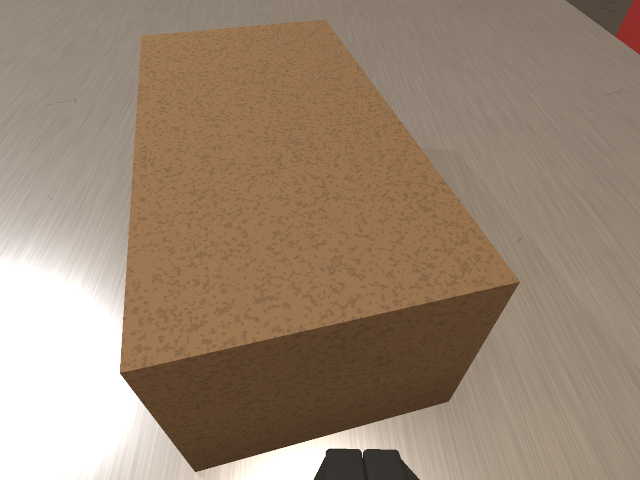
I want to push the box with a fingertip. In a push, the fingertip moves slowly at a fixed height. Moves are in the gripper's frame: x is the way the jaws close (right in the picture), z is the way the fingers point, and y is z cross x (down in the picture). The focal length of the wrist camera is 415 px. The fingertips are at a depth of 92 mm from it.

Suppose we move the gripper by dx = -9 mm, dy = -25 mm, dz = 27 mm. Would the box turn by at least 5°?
No.

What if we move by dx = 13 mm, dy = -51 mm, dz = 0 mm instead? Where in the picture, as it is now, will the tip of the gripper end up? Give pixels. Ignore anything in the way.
(426, 233)

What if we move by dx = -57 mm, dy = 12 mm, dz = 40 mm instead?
(168, 421)
